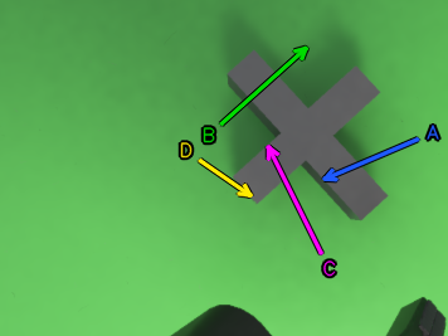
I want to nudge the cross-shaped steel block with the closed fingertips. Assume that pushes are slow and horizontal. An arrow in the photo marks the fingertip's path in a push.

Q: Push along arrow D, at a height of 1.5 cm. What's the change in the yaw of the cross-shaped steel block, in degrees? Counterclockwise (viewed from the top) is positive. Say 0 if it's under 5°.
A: 20
